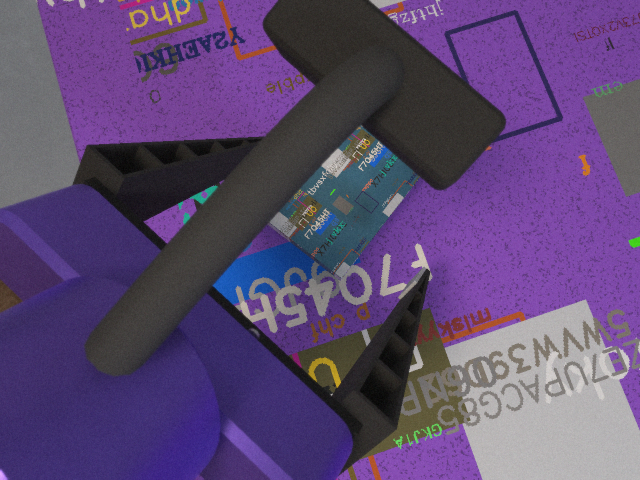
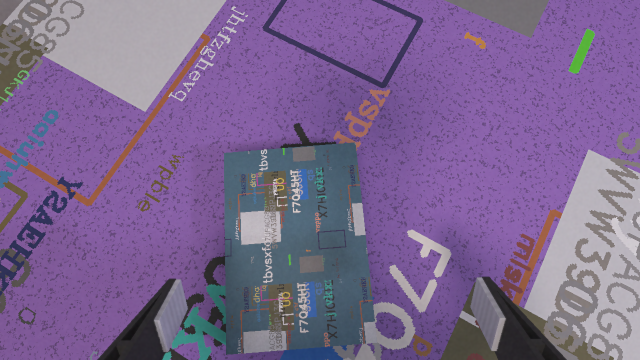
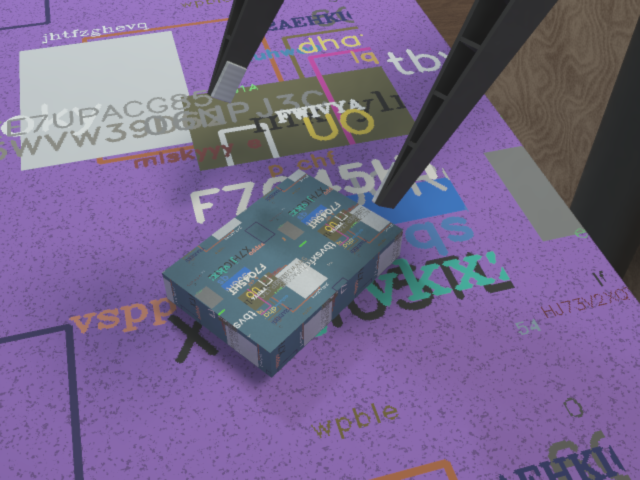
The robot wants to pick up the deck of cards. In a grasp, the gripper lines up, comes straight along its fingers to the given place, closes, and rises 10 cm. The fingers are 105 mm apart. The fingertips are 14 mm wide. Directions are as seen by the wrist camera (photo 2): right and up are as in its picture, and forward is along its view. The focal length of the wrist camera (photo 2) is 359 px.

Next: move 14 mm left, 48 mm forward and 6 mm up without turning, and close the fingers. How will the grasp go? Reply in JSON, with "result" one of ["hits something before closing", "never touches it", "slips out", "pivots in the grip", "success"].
{"result": "success"}
